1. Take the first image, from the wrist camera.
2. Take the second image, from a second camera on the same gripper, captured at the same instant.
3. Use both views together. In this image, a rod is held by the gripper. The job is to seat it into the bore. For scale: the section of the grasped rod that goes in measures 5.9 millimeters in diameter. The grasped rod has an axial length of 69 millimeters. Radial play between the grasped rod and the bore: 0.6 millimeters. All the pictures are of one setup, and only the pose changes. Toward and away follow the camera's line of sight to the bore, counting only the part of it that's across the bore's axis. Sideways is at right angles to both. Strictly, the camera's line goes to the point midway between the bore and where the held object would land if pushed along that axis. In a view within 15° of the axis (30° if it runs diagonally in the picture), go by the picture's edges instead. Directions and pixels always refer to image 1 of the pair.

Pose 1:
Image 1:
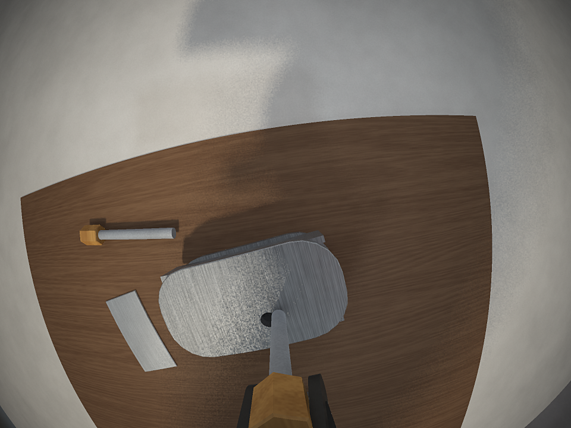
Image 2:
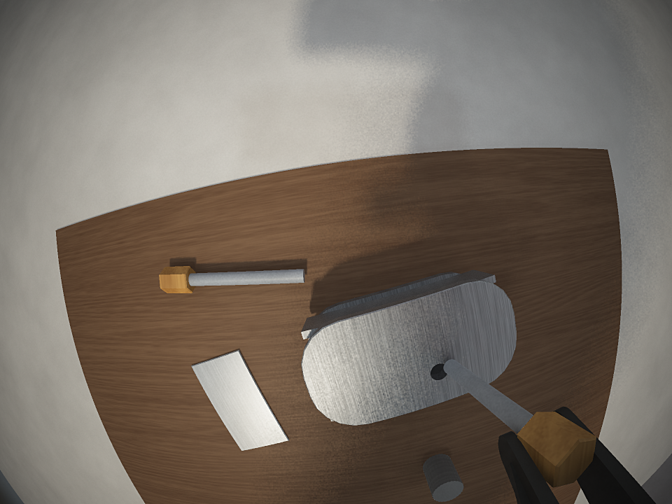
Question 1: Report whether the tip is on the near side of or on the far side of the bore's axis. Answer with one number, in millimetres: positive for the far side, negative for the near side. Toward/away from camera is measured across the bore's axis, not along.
-2.6
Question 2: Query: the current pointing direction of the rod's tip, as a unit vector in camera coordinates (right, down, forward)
[-0.04, 0.04, 1.00]

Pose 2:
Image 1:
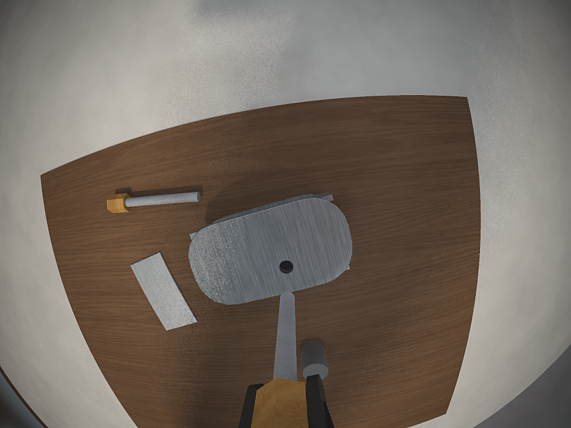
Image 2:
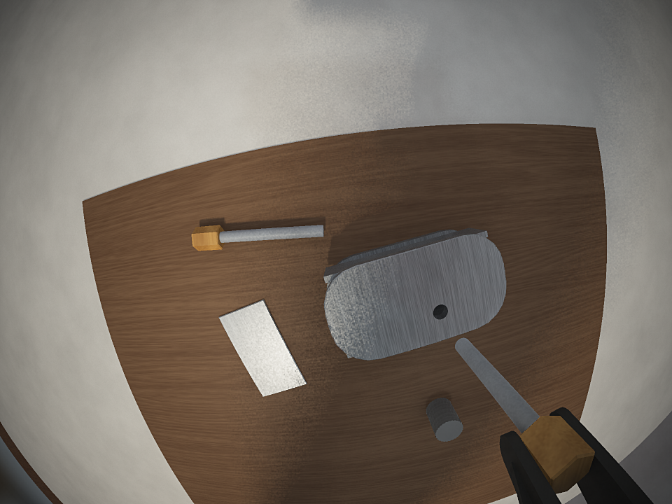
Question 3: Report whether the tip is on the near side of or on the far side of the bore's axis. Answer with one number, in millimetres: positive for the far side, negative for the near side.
4.3
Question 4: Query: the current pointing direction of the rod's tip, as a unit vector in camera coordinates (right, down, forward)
[0.02, -0.13, 0.99]

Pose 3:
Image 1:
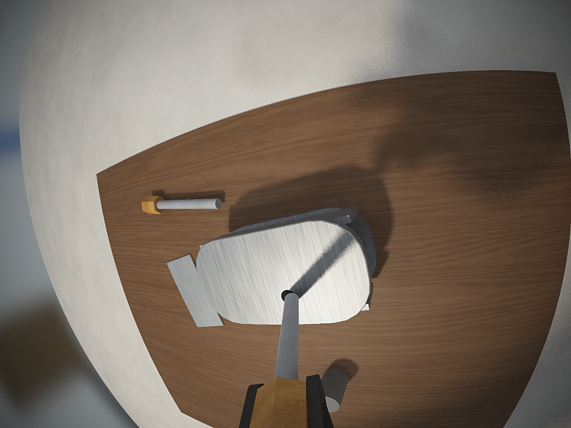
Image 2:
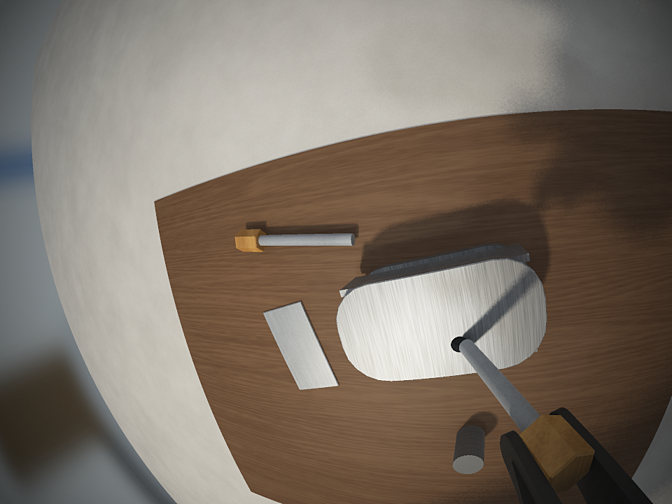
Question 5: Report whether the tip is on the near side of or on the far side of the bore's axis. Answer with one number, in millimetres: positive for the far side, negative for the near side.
-2.1
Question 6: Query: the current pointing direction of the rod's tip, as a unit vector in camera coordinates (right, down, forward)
[0.05, -0.11, 0.99]

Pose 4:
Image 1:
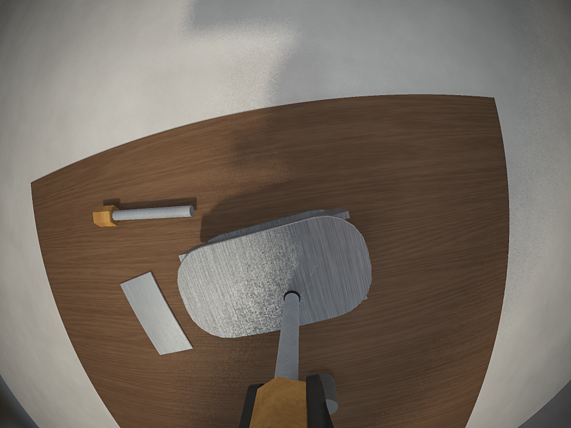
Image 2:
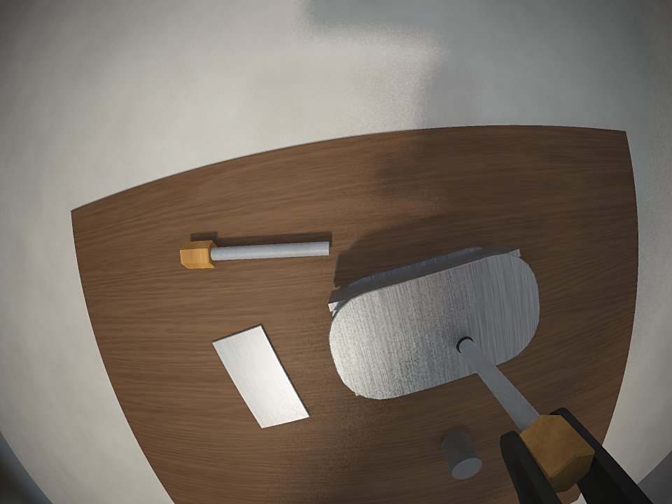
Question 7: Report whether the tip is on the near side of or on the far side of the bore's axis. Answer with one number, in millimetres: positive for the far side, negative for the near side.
0.0
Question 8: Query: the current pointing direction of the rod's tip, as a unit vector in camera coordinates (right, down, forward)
[0.05, -0.11, 0.99]

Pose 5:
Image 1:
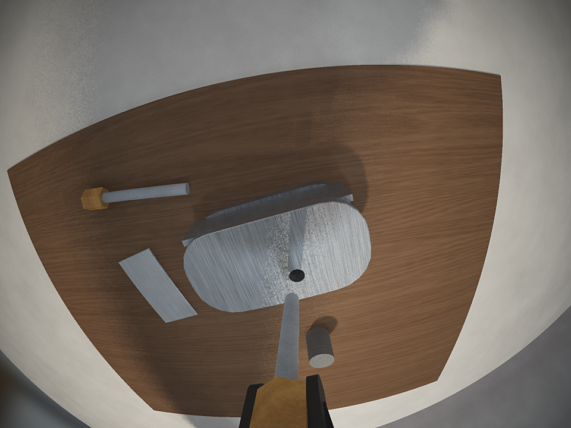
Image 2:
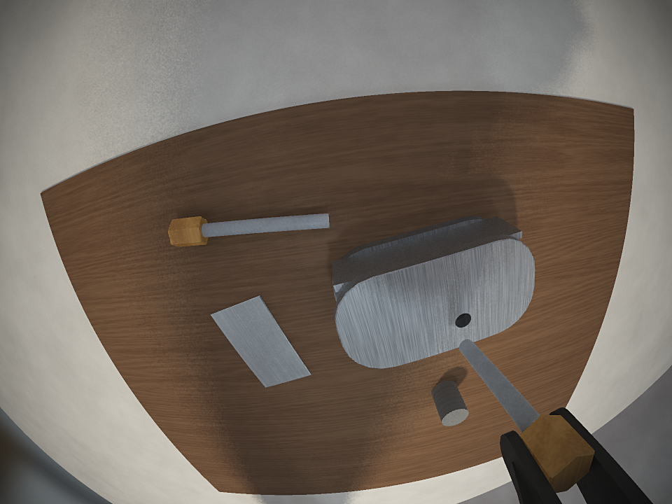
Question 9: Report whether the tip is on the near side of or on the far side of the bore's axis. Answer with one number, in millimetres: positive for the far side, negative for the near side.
3.0
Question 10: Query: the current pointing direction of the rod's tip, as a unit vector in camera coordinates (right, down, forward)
[0.05, -0.11, 0.99]

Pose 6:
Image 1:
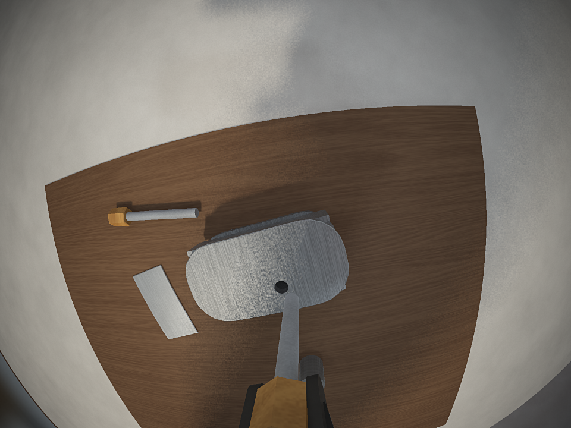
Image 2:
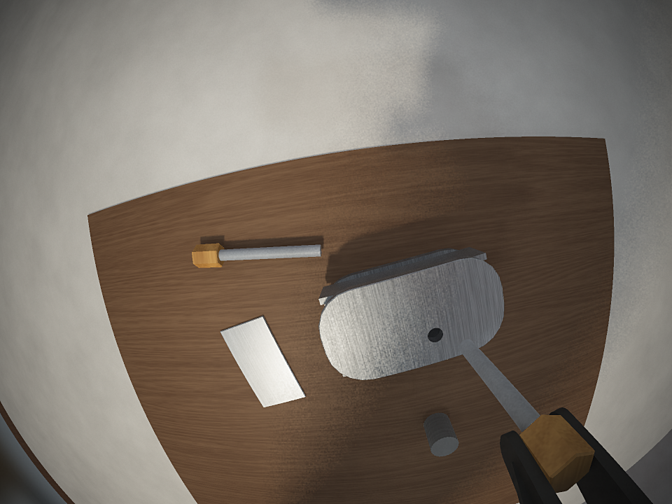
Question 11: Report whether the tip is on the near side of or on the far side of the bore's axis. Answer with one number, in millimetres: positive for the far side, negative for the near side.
-5.5
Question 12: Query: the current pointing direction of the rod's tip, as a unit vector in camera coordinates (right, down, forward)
[0.05, -0.11, 0.99]
